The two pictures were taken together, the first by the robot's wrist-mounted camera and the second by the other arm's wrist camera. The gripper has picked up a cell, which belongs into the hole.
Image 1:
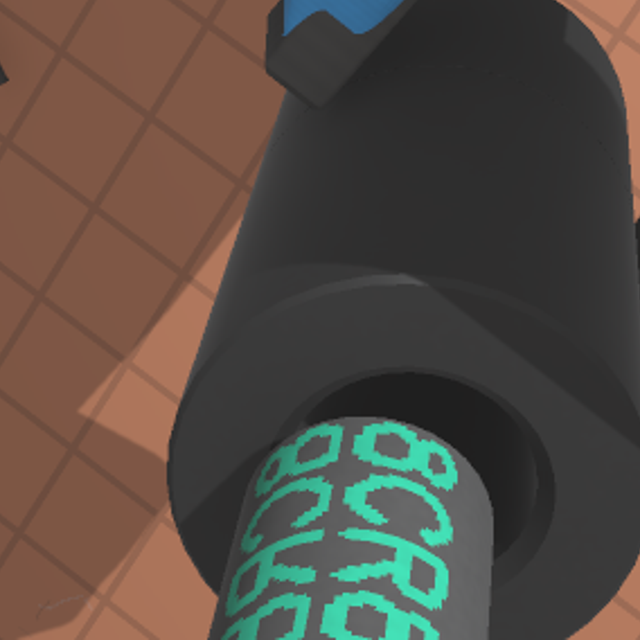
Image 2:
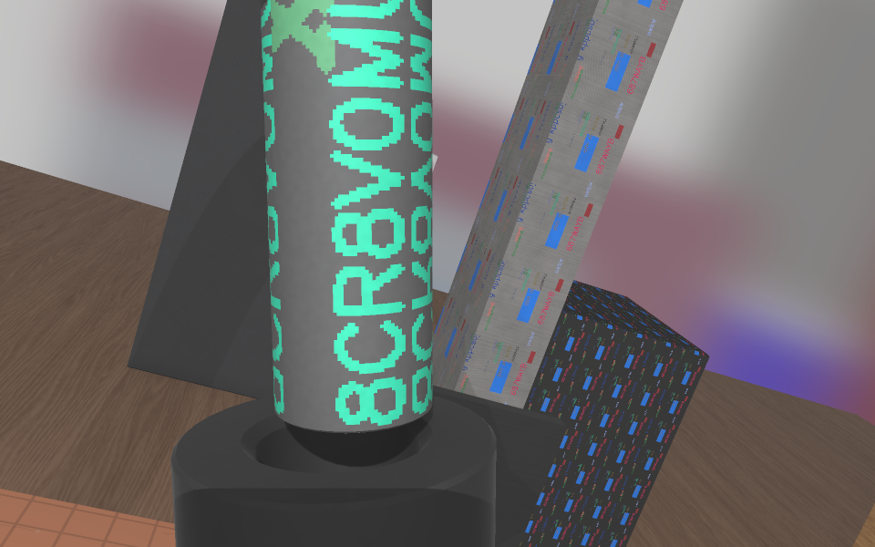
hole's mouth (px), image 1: (409, 492)
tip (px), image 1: (368, 519)
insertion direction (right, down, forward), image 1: [0.02, -0.35, 0.94]
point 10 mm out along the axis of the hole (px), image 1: (394, 609)
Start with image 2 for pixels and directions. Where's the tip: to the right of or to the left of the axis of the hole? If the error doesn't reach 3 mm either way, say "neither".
neither
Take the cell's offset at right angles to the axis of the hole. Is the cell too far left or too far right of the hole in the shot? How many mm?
Right, 1.5 mm
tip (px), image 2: (354, 407)
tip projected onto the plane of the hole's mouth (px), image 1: (371, 499)
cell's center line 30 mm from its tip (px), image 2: (348, 70)
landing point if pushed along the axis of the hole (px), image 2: (354, 426)
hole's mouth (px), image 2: (338, 433)
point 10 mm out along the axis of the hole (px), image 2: (335, 324)
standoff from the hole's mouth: 1.8 mm
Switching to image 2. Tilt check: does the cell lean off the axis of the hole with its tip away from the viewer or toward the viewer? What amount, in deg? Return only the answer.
0°
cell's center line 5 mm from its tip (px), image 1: (359, 577)
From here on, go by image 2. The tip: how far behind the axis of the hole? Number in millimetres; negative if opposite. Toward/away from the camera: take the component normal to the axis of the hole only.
1.7
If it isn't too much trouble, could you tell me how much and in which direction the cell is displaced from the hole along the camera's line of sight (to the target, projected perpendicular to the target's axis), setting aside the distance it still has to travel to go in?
1.7 mm away from the camera
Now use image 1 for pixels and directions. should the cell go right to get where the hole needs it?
yes
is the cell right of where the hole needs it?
no
